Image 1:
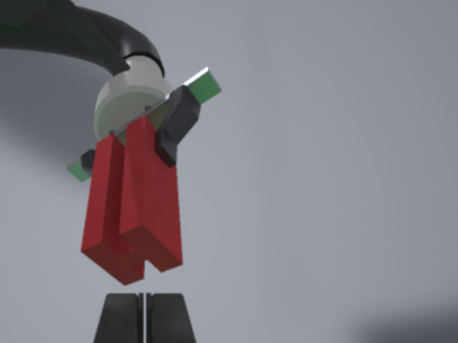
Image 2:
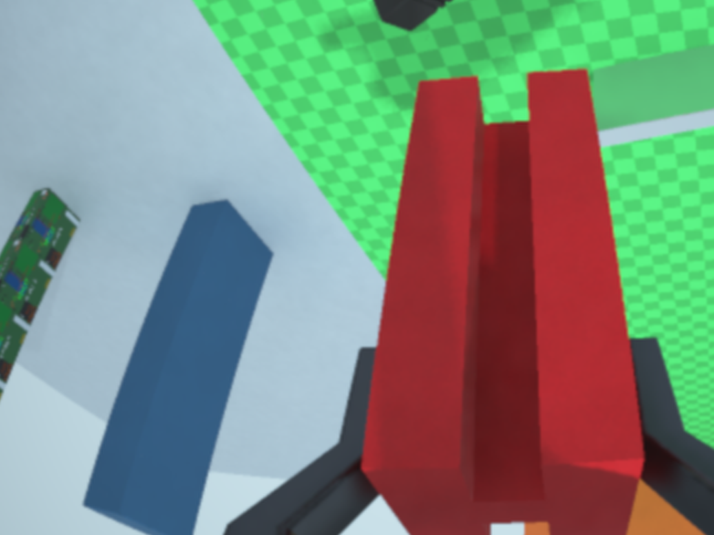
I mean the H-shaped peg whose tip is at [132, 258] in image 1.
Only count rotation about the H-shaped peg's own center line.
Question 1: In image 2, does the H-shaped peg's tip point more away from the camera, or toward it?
Away

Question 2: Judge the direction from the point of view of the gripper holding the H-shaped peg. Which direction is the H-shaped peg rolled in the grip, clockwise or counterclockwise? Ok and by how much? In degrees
4° counterclockwise

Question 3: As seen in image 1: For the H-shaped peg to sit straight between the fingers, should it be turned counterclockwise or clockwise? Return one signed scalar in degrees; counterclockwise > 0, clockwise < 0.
+4

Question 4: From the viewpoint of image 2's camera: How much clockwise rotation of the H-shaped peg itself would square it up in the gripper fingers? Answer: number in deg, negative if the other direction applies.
+4
